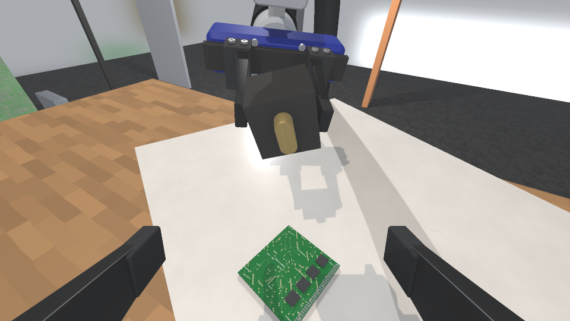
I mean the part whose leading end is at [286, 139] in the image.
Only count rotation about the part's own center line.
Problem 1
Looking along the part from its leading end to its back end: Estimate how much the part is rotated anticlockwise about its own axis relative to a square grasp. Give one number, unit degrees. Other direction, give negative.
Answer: 18
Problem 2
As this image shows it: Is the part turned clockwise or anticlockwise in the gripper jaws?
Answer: Anticlockwise
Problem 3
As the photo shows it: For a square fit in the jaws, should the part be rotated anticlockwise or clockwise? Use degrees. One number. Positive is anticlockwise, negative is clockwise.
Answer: -18
